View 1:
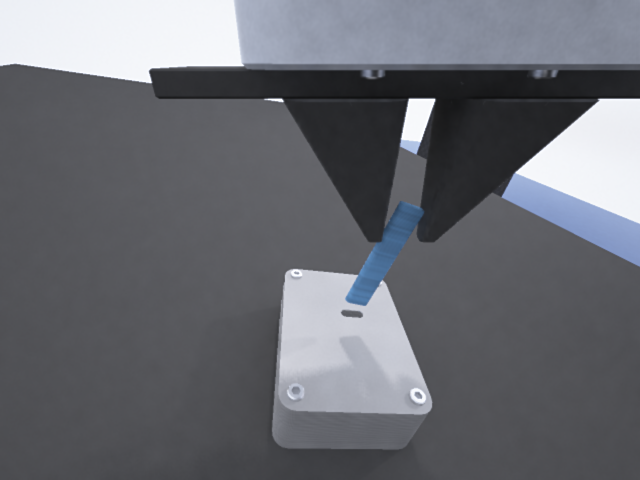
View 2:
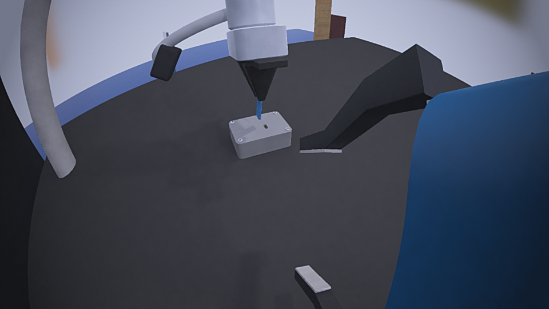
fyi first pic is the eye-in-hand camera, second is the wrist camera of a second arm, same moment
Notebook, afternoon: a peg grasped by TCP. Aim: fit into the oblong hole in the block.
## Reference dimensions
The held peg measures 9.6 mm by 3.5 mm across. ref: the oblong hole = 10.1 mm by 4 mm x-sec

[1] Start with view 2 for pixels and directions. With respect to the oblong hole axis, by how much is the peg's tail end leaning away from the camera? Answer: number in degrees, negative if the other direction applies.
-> -11
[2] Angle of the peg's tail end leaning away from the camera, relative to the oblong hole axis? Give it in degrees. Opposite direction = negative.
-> -11
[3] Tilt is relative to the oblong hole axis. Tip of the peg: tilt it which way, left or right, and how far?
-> 4° to the right
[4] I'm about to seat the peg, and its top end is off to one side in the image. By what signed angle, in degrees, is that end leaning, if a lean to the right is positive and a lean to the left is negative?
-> 4°
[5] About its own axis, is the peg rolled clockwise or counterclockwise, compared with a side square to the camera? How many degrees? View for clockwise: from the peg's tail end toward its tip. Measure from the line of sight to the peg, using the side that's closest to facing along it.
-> Unclear from this view: somewhere between 19° clockwise and 37° counterclockwise. A closer look or another angle would help.
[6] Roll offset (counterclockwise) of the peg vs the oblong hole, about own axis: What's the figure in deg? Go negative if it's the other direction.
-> 4
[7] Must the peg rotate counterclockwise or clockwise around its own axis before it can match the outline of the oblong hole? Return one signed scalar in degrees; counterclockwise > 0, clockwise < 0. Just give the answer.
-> -4
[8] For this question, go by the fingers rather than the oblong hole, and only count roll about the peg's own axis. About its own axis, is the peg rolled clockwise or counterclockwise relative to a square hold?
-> Counterclockwise
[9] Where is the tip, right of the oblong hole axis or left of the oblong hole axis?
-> Left
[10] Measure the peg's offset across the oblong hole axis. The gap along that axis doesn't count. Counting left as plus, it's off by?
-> 8.1 mm
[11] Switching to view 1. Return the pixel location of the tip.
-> (356, 301)
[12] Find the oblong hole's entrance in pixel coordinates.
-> (352, 313)
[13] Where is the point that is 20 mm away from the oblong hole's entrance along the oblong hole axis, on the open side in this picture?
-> (363, 278)
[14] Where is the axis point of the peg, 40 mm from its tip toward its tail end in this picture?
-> (407, 215)
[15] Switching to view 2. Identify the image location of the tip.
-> (258, 117)
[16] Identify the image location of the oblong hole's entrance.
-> (265, 126)
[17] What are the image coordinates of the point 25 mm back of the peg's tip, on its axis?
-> (259, 101)
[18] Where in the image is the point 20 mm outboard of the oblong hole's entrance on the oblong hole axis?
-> (265, 113)
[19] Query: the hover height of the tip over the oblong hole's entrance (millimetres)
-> 14.0 mm
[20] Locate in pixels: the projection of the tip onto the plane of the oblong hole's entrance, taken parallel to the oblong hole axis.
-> (259, 126)
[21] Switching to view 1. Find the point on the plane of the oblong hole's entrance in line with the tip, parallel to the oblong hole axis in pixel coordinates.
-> (348, 326)
